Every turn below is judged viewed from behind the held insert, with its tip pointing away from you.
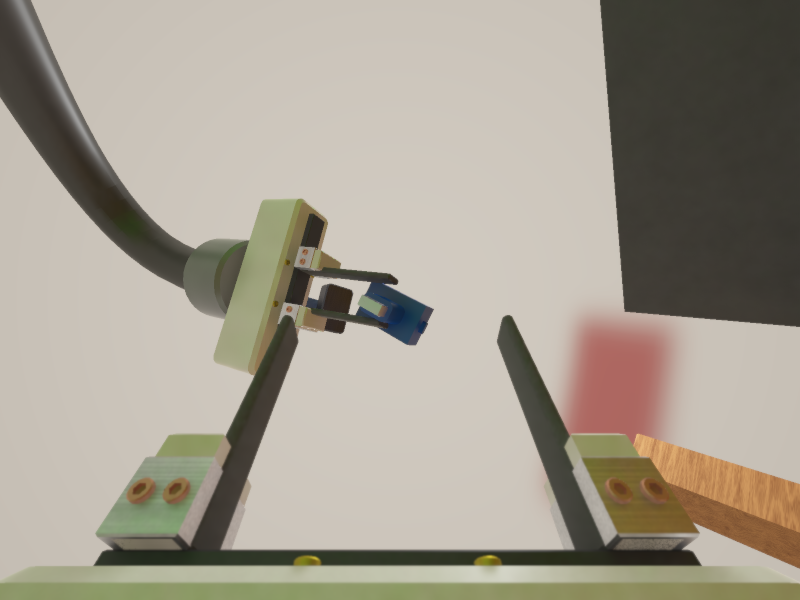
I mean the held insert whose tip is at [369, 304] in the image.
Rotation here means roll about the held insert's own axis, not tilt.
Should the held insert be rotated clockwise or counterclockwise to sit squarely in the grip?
Clockwise
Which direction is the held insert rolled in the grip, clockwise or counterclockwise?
Counterclockwise
